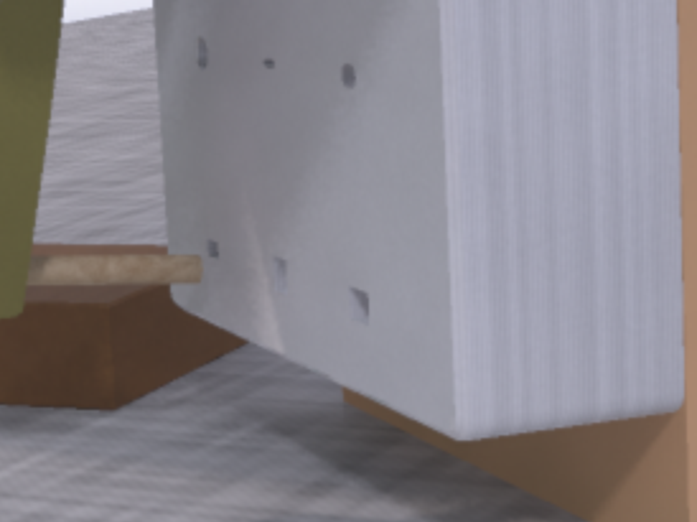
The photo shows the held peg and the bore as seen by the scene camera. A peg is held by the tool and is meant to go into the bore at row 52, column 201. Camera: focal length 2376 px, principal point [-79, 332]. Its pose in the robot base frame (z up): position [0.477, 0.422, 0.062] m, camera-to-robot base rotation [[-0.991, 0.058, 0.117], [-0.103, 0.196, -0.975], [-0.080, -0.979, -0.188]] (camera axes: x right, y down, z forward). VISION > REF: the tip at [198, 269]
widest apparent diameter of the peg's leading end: 29 px
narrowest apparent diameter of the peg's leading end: 10 px
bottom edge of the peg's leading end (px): [198, 283]
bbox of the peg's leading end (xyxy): [193, 254, 202, 283]
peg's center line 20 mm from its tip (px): [71, 270]
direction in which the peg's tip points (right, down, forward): [0.98, -0.01, 0.22]
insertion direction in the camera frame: [0.97, -0.12, 0.21]
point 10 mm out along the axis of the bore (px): [138, 59]
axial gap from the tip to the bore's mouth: 2.4 mm
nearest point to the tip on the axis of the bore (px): [186, 54]
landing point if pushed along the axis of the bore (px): [212, 267]
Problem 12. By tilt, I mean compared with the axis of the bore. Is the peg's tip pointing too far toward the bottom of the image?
Yes
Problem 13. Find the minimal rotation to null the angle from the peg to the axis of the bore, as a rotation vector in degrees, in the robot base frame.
[-2, 6, 0]
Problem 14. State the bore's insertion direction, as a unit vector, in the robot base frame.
[-0.95, -0.32, 0.00]
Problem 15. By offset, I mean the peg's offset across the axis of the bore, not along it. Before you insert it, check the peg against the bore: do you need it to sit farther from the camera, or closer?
Closer
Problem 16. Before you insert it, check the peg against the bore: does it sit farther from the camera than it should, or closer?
Farther
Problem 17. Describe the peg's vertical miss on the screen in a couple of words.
Too far down
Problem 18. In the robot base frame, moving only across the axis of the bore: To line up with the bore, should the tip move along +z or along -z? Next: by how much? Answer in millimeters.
+z, 32.8 mm
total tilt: 6°
